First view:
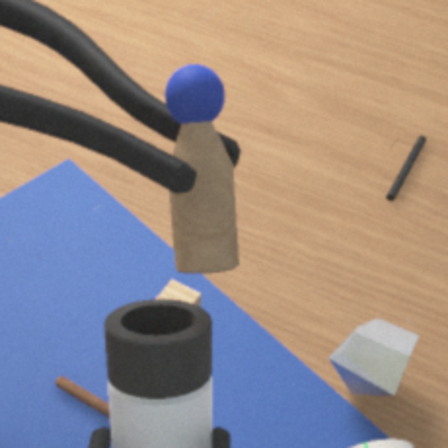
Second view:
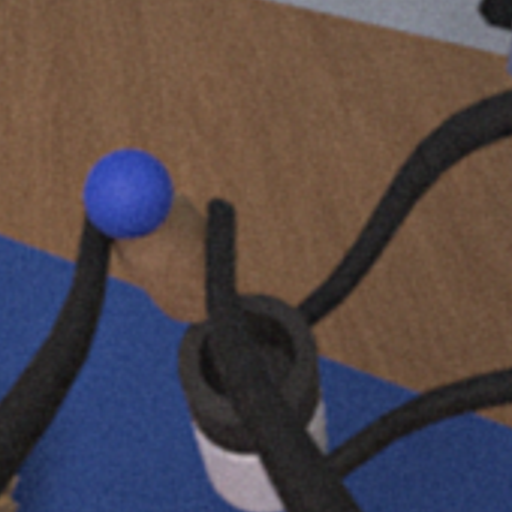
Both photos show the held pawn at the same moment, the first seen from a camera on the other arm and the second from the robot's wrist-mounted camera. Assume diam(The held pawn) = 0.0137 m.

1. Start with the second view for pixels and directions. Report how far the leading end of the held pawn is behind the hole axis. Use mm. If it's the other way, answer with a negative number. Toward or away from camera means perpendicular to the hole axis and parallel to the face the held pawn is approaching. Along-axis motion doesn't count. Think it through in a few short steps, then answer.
The second view: leading end at [194, 282], hole at [247, 355]
The first view: leading end at [207, 268], hole at [158, 319]
Let g be the gap along the axis, d the offset away from the second view's camera, and s the offset to the right in the second view
s ≈ -5.8 mm
In the second view it looks 13.0 mm out along the axis: 0.45 g + 0.89 d + 0.03 s = 13.0
In the first view it looks 10.4 mm out along the axis: 0.91 g - 0.19 d - 0.37 s = 10.4
Solving: g = 11.0 mm, d = 9.2 mm
Answer: 9.2

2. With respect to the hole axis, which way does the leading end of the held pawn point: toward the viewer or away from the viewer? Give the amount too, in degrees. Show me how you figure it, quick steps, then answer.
Leading end at [194, 282]
30 mm back along its center line: [140, 209]
If it were straight, that would be at [167, 176]
The difference has a component of 23.7 px toward the viewer
At about 5.77 px/mm, that's 23.7 / 5.77 = 4.1 mm
Its tail end leans asin(4.1 / 30) = 8° that way, so its leading end points away from the viewer
Answer: away, 8°

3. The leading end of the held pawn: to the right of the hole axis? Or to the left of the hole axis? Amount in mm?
left, 5.8 mm
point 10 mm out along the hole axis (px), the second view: [241, 326]
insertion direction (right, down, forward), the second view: [0.08, 0.67, 0.74]
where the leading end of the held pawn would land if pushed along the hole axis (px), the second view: [202, 314]
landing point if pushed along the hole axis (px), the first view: [207, 315]

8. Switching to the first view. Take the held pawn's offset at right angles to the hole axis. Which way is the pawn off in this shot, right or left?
It's off to the right.
